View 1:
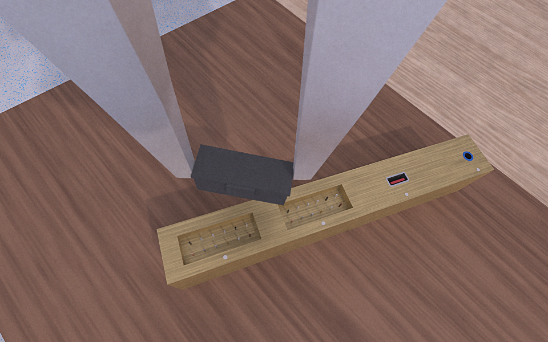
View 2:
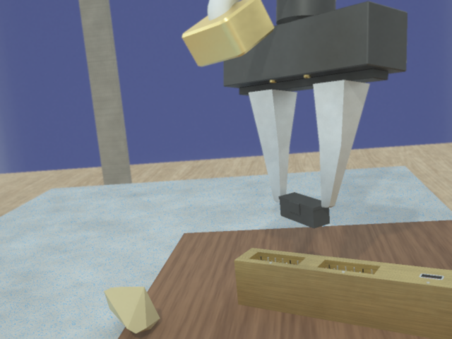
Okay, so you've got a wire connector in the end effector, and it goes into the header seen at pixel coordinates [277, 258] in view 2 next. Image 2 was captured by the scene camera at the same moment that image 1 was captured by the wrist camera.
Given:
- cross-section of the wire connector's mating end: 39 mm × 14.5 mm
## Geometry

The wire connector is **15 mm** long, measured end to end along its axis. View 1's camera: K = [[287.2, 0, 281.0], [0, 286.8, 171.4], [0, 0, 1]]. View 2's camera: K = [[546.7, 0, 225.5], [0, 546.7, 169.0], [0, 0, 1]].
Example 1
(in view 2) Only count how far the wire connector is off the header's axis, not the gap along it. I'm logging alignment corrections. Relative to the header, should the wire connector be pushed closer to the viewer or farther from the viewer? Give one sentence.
It should be pushed closer to the viewer.

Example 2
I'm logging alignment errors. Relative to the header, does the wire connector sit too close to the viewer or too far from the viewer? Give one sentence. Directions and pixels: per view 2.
It sits too far from the viewer.

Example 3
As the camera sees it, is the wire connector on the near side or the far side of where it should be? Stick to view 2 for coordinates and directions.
the far side

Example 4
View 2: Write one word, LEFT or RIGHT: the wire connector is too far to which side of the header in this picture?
RIGHT

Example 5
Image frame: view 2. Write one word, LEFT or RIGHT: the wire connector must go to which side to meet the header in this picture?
LEFT

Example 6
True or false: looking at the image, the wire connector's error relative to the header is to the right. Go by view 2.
True

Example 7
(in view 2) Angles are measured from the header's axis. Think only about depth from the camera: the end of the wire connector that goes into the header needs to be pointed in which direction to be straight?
Toward the camera

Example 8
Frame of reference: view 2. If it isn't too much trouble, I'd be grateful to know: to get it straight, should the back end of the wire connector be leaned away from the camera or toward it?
Away

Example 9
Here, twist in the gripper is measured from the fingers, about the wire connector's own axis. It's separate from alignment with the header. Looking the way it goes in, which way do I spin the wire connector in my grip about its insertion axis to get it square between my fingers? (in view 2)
Counterclockwise

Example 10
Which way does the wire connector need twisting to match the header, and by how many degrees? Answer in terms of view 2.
Counterclockwise, 29°
